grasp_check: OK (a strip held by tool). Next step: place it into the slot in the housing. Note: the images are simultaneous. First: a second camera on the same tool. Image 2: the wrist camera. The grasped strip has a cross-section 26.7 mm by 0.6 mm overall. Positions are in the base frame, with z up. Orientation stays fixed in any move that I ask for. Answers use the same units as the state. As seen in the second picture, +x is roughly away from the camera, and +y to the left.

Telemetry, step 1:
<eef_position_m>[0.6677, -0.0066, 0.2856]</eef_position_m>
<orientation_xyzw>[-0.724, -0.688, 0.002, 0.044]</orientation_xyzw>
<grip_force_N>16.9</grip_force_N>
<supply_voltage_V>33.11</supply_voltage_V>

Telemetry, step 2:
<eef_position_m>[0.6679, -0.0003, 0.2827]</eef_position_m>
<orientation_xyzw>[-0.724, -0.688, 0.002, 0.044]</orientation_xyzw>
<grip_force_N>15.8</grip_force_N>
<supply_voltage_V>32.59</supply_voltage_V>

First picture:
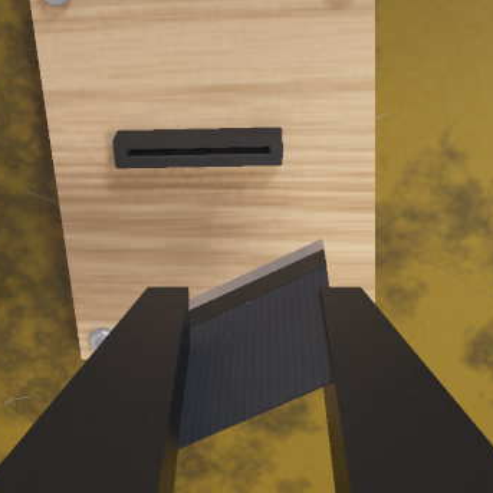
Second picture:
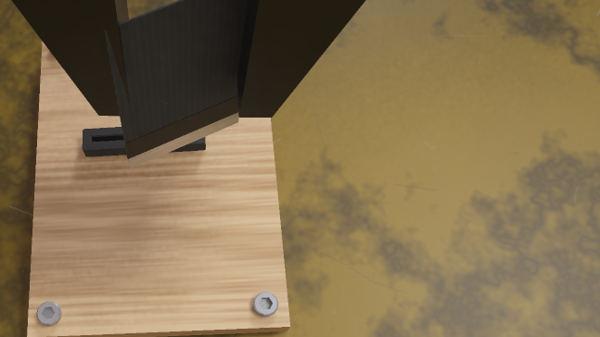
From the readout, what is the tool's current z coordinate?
0.2827
